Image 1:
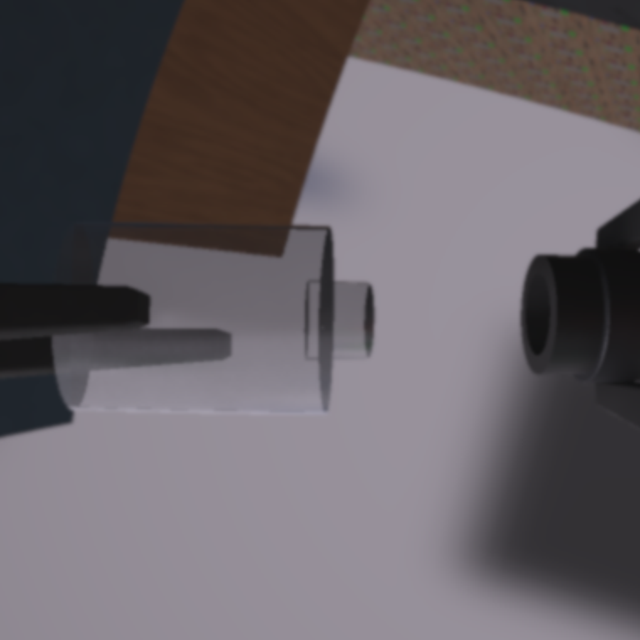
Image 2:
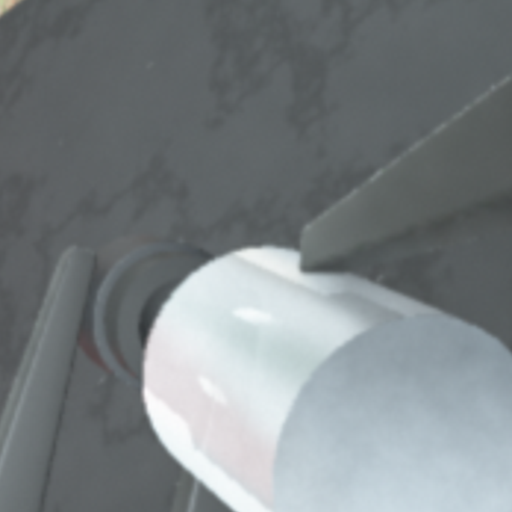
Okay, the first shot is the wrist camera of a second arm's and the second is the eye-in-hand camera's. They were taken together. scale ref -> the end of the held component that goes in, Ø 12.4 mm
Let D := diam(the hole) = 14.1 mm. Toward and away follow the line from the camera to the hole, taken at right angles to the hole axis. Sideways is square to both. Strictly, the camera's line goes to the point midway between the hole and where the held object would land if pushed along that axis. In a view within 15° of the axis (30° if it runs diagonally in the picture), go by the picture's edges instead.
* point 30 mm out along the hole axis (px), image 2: [257, 356]
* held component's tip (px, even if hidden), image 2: [241, 357]
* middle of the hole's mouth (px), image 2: [184, 325]
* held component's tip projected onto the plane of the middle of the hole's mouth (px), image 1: [538, 323]
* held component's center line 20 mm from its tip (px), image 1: [245, 318]
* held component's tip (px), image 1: [369, 321]
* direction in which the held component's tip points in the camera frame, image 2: [-0.42, -0.25, 0.87]
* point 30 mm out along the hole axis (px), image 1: [360, 311]

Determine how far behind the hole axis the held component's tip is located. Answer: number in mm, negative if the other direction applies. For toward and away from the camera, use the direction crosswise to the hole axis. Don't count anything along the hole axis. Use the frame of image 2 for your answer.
-1

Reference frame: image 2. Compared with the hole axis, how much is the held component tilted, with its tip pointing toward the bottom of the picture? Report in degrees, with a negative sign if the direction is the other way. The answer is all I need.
-3

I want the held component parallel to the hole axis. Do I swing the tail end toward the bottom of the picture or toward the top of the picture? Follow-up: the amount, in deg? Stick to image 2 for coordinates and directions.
3 degrees up
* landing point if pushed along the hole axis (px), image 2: [174, 327]
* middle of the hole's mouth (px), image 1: [537, 314]

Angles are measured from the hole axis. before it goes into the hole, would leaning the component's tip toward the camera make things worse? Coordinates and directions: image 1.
no

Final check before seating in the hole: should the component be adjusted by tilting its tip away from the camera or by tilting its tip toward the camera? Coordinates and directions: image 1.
It should be adjusted by tilting its tip 3° toward the camera.
